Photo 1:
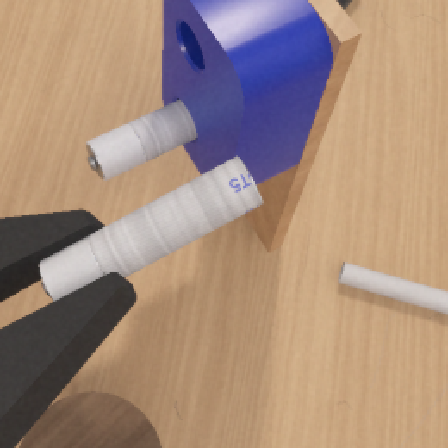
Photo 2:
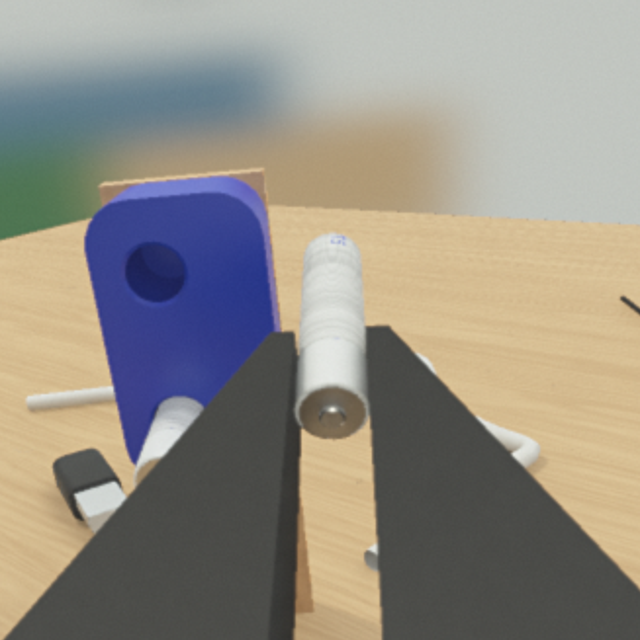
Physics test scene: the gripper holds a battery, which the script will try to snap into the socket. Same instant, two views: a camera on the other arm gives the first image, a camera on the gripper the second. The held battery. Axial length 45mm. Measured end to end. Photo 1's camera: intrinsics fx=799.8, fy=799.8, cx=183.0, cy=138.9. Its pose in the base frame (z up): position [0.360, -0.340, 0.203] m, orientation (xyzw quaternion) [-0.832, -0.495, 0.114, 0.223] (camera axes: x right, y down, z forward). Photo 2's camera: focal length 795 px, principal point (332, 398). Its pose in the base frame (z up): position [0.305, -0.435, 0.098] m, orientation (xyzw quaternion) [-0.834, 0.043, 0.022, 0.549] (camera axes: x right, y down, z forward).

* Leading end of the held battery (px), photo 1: (251, 179)
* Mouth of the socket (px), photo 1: (189, 46)
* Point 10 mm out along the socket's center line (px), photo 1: (148, 64)
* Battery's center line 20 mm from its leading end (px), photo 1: (160, 227)
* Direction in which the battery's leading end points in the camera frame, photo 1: [0.88, -0.47, -0.02]
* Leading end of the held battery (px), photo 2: (332, 258)
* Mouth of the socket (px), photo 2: (154, 274)
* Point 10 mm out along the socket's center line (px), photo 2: (145, 289)
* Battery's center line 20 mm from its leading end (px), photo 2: (332, 318)
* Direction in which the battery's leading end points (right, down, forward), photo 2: [0.00, -0.63, 0.78]
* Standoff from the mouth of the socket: 5.1 mm
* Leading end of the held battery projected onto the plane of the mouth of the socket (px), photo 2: (331, 252)
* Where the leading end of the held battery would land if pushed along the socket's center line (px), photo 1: (274, 168)
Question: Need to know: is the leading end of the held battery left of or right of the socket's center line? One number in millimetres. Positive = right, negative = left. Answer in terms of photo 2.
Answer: 33.3
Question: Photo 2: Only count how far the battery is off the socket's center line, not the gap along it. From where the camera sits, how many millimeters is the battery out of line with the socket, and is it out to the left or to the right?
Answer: 33.3 mm, to the right
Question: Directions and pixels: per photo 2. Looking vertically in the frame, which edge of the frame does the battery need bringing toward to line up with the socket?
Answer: The bottom edge
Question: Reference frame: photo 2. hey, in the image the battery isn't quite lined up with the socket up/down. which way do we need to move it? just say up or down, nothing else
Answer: down
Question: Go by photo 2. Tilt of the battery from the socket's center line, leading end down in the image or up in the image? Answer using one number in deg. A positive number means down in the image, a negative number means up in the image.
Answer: -16
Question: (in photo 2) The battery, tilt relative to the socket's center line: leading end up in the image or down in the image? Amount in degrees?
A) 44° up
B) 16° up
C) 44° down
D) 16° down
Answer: B
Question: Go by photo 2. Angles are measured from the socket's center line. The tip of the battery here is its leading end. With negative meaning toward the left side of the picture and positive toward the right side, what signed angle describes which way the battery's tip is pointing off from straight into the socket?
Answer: +3°
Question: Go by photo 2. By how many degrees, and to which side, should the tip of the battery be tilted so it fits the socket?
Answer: 3° to the left
